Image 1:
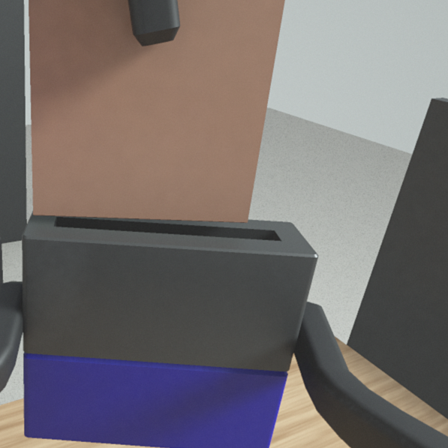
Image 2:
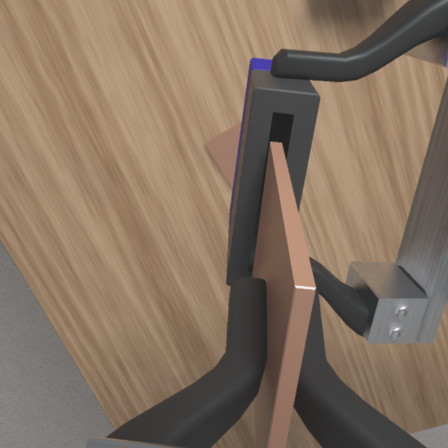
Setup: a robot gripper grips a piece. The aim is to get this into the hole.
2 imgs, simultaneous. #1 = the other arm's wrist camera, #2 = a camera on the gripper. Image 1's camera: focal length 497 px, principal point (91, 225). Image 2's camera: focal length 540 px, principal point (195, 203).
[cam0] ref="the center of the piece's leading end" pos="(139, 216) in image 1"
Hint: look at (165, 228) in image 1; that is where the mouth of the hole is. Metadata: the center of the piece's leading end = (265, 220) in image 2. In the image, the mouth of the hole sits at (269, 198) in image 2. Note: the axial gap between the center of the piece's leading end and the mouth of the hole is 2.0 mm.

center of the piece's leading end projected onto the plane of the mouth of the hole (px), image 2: (264, 217)
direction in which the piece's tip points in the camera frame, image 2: [0.07, -0.40, 0.91]
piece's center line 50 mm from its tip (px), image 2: (277, 347)
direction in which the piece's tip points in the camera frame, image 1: [-0.03, 0.91, 0.40]
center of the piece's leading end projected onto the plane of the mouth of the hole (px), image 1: (138, 225)
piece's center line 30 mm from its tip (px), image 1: (151, 57)
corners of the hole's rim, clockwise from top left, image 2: (273, 112), (294, 114), (266, 274), (247, 271)

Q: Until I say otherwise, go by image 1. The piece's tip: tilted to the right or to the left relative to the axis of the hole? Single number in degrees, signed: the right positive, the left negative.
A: 1

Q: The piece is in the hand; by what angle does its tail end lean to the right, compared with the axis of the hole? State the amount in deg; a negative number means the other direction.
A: -1

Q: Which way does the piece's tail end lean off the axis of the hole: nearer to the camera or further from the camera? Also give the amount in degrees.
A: 0°

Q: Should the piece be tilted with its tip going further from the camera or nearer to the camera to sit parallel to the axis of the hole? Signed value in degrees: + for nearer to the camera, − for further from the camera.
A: 0

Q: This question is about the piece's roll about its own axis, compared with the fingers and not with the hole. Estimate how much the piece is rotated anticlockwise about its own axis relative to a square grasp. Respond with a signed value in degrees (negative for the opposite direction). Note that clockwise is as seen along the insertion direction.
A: 0
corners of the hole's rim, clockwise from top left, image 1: (56, 216), (274, 230), (282, 241), (53, 226)
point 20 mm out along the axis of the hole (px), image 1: (177, 128)

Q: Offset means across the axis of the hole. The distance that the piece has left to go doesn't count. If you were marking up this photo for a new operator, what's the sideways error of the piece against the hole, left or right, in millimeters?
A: Left, 5.4 mm
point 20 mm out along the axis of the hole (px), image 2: (273, 232)

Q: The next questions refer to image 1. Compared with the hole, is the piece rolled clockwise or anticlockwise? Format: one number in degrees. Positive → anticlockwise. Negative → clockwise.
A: 2

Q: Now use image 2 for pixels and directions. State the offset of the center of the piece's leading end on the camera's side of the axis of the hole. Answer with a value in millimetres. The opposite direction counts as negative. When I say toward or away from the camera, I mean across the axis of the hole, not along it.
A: -5.1

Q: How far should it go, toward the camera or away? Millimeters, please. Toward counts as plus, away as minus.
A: +5.1 mm
